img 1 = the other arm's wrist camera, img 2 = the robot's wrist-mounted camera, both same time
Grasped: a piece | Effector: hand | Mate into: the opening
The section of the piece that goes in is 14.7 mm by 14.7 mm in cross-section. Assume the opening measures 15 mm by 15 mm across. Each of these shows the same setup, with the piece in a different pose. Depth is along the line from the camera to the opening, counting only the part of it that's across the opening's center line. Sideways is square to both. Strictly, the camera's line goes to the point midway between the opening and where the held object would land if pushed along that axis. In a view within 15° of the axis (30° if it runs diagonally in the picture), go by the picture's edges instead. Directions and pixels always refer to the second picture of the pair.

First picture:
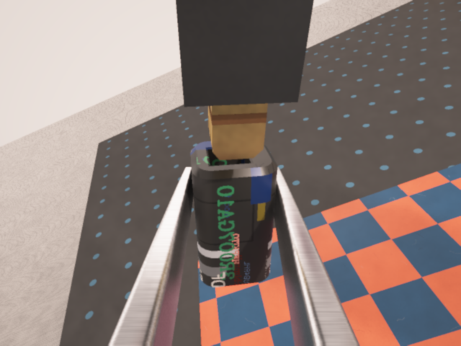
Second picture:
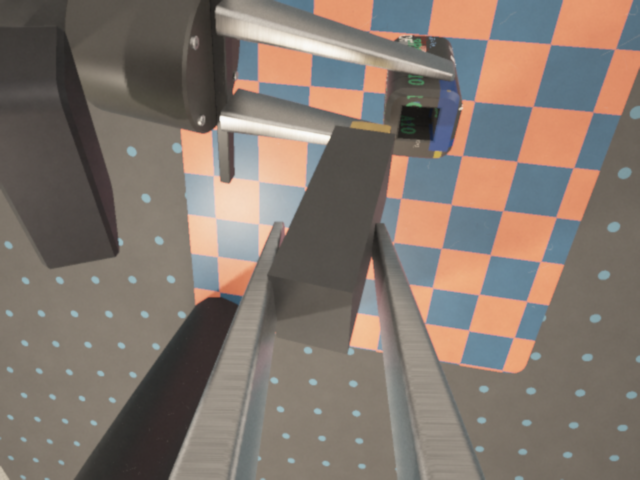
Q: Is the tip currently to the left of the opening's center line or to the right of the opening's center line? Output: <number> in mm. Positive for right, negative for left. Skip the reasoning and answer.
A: -18.0

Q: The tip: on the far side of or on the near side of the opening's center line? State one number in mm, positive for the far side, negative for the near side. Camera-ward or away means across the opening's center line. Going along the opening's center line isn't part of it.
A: -2.2

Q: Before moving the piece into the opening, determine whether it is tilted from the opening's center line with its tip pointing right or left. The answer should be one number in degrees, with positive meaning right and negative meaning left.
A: 7

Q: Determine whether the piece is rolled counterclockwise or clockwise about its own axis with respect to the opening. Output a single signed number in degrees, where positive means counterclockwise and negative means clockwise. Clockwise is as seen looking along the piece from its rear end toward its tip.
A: 0
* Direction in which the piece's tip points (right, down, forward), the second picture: [0.26, -0.70, 0.66]
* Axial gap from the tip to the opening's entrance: 10.5 mm

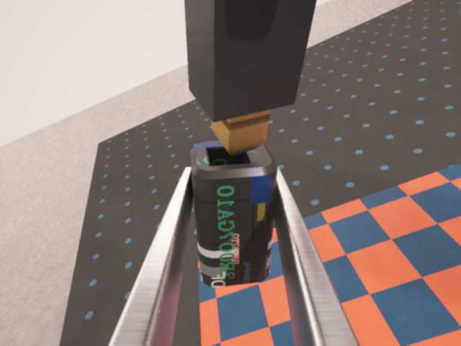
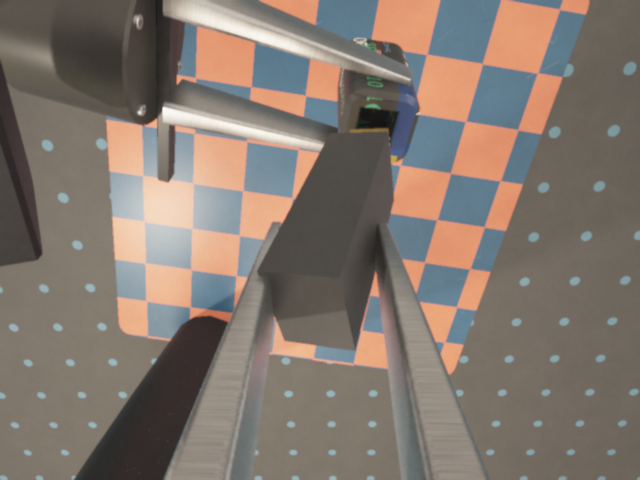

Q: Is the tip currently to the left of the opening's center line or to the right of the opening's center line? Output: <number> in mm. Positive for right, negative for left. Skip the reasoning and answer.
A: -1.5

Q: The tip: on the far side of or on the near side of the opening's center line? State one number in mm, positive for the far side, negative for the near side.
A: 3.0

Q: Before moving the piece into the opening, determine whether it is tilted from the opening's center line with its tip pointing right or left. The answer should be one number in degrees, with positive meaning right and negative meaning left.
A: 14

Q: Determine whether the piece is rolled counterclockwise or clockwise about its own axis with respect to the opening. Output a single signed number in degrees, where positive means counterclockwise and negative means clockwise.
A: 18
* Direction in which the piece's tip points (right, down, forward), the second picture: [0.28, -0.66, 0.69]
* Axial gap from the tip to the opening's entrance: 4.4 mm

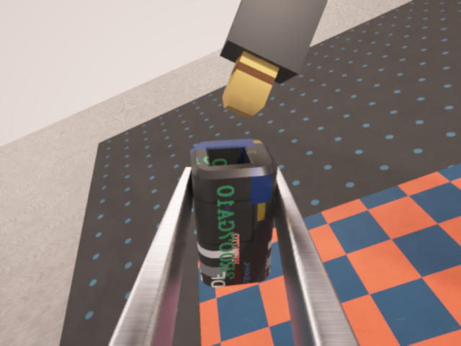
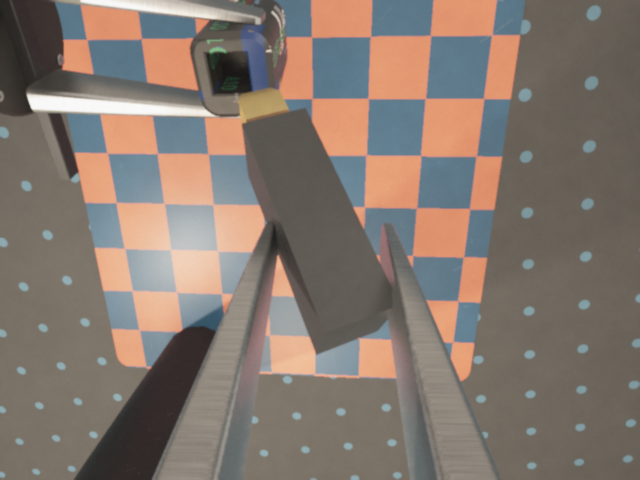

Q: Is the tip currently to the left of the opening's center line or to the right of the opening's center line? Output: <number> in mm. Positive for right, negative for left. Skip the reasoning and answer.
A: 12.5

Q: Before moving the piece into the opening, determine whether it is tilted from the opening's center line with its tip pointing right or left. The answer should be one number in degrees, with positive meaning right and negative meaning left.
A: -33

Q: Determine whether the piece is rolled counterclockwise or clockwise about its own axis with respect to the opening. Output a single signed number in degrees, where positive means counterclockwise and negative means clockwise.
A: -2
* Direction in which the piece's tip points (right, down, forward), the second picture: [-0.37, -0.85, 0.37]
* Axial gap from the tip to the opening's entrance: 12.9 mm

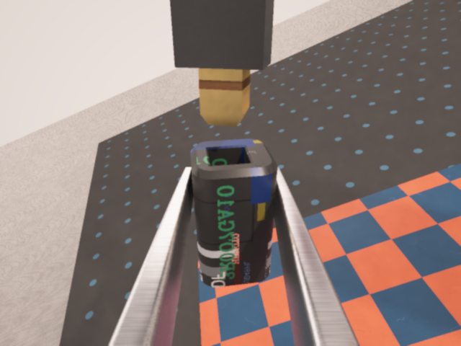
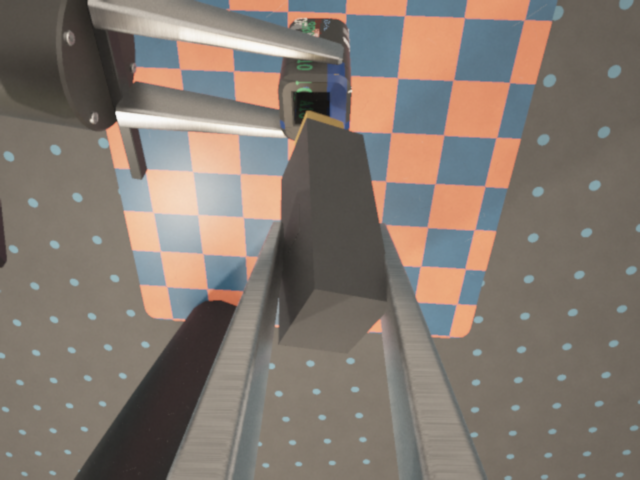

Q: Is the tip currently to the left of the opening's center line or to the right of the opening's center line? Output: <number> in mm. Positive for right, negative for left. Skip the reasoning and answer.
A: 2.9

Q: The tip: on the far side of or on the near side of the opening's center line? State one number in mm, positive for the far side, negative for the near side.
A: -0.6

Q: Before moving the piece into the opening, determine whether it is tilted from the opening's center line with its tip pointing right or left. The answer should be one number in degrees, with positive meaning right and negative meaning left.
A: -4

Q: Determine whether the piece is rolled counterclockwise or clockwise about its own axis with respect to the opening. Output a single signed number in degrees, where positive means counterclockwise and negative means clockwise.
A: -21
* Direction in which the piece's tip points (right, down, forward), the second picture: [-0.05, -0.76, 0.65]
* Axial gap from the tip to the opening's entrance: 12.2 mm
